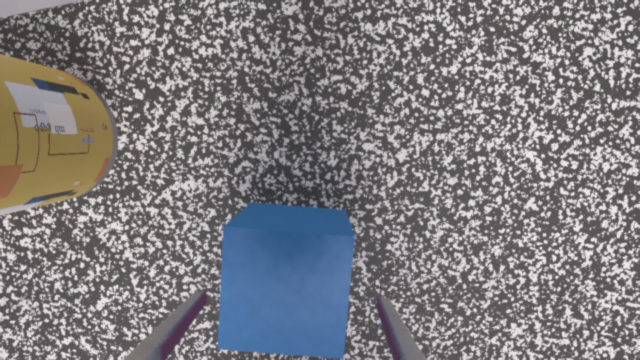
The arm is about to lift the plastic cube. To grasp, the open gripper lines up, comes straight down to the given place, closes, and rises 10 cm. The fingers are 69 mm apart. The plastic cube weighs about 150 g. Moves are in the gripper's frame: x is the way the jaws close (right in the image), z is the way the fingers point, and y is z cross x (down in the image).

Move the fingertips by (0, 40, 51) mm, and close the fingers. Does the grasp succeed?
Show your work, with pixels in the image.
Open fingertips: (237, 322) and (357, 326)
Their height above the table: 12 mm
Way in: clear.
Between the pads: nothing. They close 7 mm to the side of it.
Answer: No.

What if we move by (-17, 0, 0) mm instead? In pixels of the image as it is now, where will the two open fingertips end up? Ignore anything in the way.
(165, 295) and (335, 300)

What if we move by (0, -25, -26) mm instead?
(178, 259) and (394, 266)

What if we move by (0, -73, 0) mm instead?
(205, 115) and (386, 121)

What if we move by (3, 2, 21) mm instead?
(229, 280) and (376, 285)
